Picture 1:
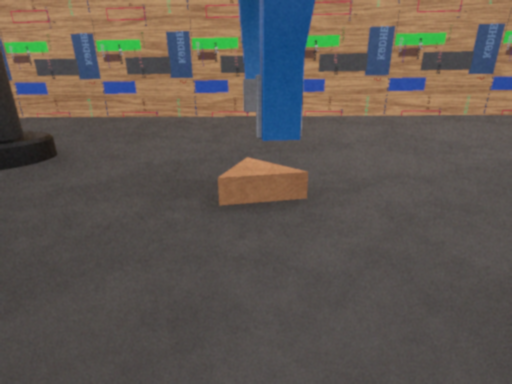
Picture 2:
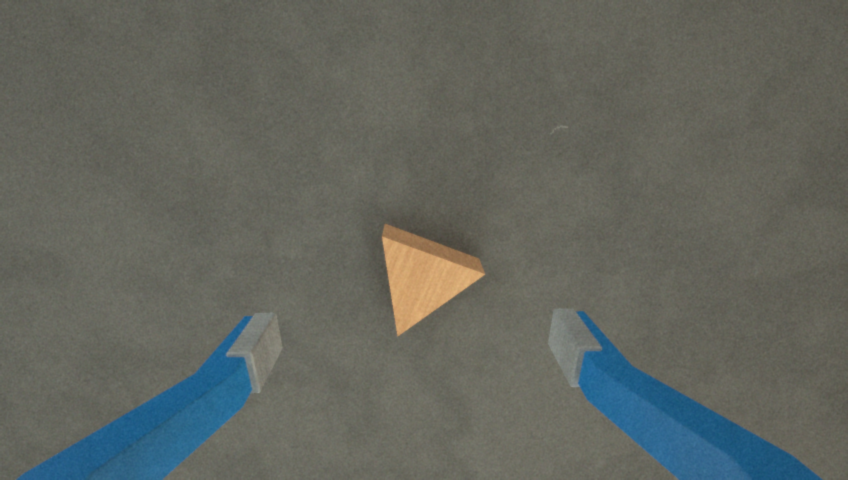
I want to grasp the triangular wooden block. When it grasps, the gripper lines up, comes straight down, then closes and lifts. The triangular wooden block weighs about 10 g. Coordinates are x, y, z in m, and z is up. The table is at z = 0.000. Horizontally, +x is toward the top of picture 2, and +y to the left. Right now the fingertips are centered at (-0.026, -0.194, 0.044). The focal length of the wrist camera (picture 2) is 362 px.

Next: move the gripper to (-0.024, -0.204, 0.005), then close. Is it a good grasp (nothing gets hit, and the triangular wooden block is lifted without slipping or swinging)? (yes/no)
yes

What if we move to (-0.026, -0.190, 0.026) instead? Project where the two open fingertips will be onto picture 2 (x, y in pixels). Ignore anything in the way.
(286, 304) and (526, 300)

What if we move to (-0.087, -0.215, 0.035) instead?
(354, 428) and (571, 423)

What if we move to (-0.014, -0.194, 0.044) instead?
(274, 302) and (554, 298)

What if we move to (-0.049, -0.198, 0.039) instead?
(303, 369) and (548, 365)

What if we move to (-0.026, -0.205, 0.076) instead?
(281, 397) and (624, 391)

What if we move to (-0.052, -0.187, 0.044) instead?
(272, 385) and (524, 380)
